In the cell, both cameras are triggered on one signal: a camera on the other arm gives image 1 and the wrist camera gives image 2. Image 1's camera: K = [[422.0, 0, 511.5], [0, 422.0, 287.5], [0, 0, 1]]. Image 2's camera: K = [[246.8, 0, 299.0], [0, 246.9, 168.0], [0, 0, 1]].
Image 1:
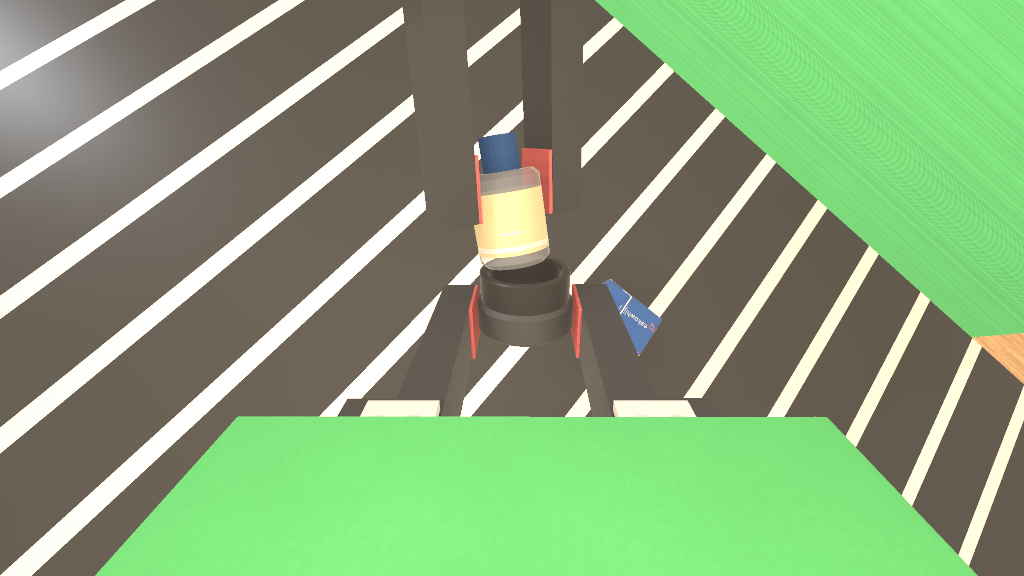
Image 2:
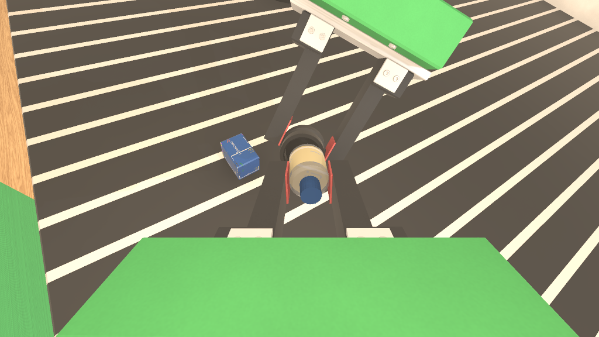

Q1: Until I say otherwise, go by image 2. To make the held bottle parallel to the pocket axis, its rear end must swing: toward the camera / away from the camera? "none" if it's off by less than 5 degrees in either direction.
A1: Toward
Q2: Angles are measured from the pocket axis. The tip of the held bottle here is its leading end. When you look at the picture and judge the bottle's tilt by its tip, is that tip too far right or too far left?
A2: The tip is too far left.
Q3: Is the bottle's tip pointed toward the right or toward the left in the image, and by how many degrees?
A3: Toward the left, 4°
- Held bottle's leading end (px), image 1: [515, 261]
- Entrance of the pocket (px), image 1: [524, 269]
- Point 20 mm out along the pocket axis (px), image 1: [524, 217]
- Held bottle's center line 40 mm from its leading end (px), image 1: [498, 151]
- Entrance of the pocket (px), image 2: [302, 155]
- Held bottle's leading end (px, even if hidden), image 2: [306, 158]
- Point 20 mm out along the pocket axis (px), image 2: [301, 165]
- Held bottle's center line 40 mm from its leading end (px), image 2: [310, 190]
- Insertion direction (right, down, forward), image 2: [0.03, -0.38, 0.92]
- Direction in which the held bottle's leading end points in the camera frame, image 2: [-0.04, -0.53, 0.84]
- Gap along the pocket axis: 3 mm
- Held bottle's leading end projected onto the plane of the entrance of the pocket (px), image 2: [306, 156]
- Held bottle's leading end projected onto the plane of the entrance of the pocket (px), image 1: [516, 269]
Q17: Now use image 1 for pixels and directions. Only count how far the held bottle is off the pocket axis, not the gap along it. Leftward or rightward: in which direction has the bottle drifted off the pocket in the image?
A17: Leftward
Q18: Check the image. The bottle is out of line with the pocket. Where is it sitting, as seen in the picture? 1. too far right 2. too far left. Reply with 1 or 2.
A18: 2
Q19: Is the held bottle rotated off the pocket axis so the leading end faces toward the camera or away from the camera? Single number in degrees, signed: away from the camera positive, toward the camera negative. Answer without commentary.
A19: -7
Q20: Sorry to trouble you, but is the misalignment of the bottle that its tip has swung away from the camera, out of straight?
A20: No
